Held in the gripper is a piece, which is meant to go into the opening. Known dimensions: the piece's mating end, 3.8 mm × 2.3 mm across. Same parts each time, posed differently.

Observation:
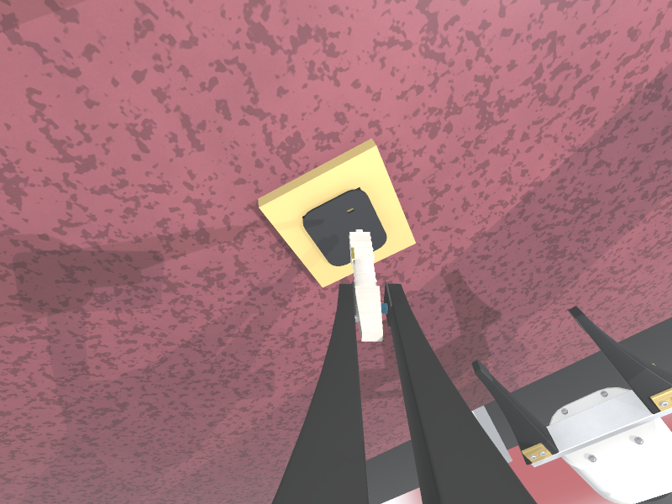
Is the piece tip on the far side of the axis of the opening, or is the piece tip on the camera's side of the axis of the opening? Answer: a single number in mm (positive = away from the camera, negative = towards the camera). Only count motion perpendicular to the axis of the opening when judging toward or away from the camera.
-4
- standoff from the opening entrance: 24 mm

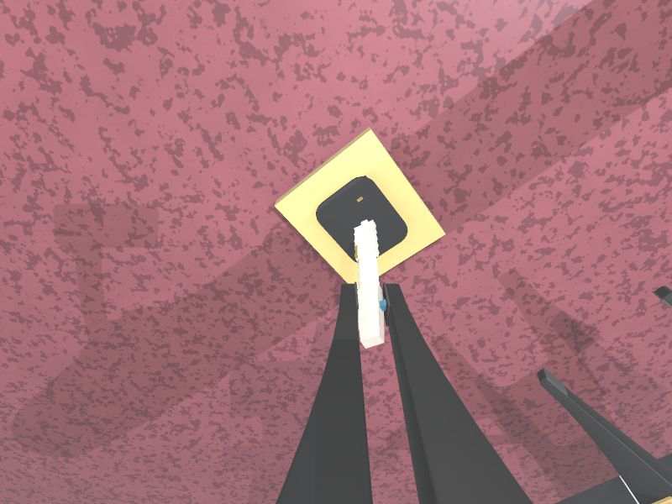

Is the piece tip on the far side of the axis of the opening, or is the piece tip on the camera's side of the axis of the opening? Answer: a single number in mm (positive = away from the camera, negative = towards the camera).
1
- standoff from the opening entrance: 30 mm

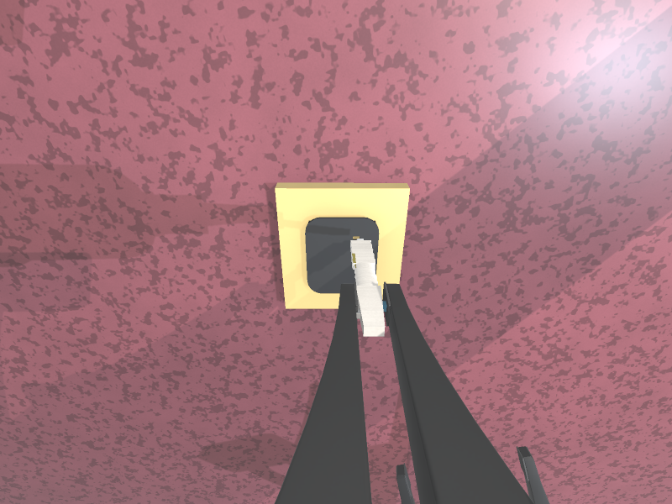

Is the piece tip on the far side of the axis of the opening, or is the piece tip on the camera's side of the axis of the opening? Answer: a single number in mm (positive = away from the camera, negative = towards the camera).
-3
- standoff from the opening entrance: 10 mm

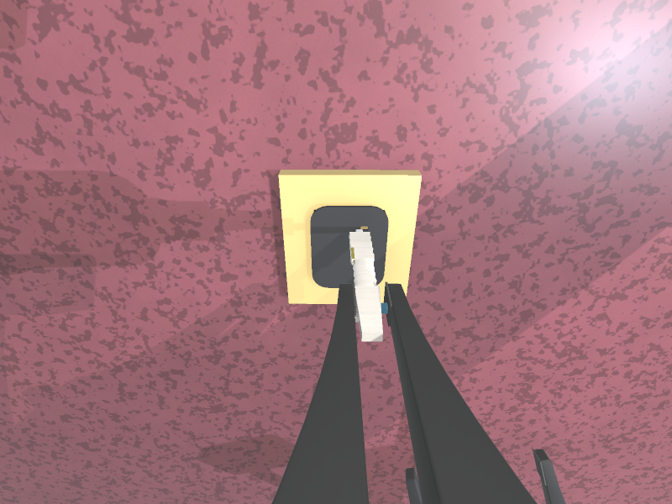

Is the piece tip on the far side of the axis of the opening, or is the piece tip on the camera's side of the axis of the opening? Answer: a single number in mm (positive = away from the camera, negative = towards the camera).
0
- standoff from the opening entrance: 2 mm

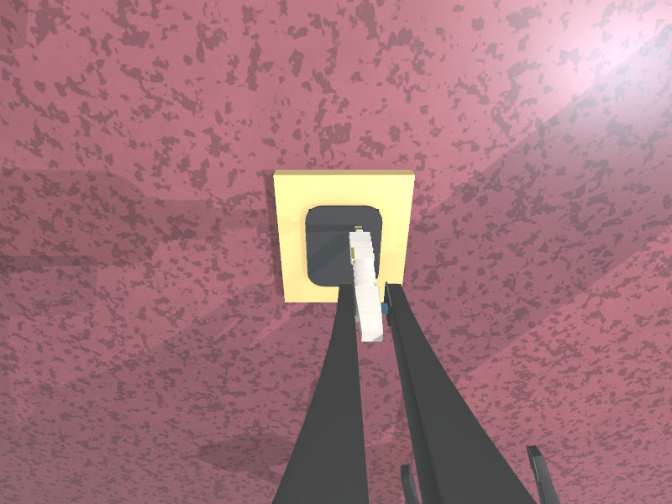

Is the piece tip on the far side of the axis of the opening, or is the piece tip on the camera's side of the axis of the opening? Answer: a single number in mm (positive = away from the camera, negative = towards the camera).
0
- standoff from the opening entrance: 4 mm

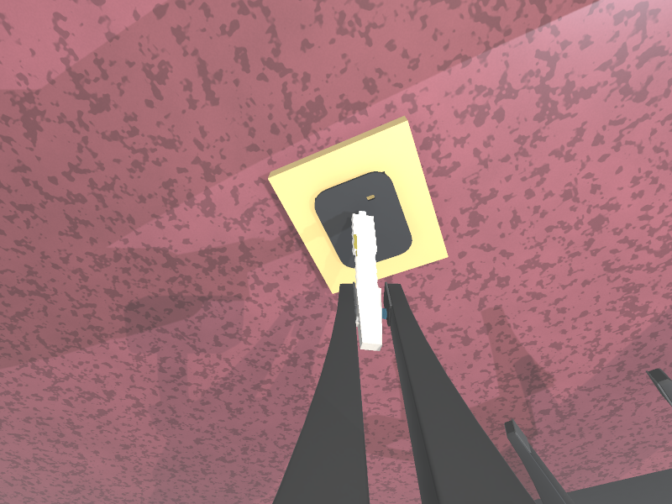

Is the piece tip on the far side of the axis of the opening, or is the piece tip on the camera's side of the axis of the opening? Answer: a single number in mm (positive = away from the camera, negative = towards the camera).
7
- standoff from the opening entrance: 1 mm

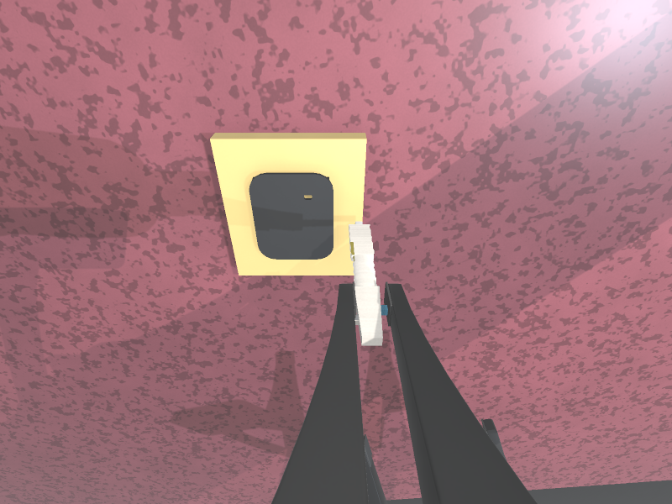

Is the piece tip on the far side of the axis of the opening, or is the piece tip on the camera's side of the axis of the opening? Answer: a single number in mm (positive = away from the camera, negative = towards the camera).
15
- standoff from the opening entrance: 0 mm

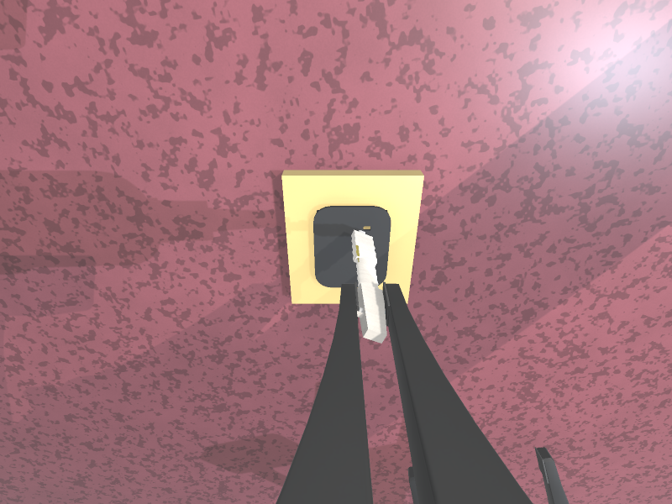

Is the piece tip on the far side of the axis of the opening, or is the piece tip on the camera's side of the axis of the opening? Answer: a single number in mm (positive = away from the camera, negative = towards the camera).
0
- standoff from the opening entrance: 3 mm
